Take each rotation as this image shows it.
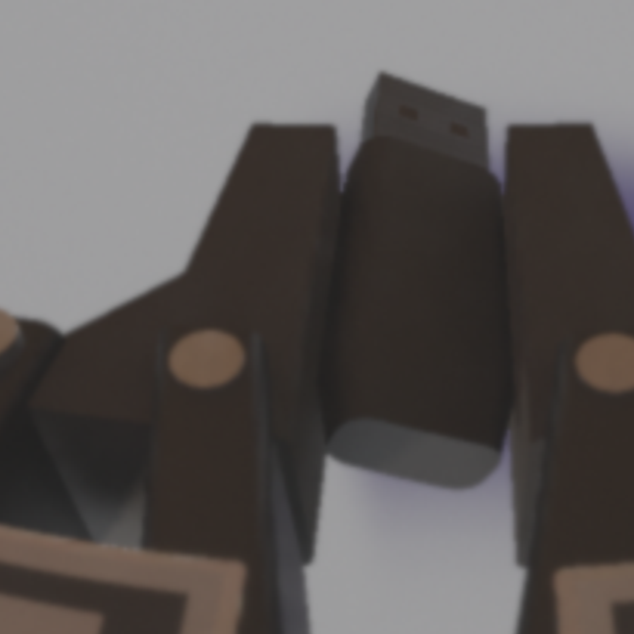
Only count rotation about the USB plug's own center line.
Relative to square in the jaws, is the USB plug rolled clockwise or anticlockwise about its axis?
clockwise

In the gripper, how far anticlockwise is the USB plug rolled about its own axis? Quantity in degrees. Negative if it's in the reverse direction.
-24
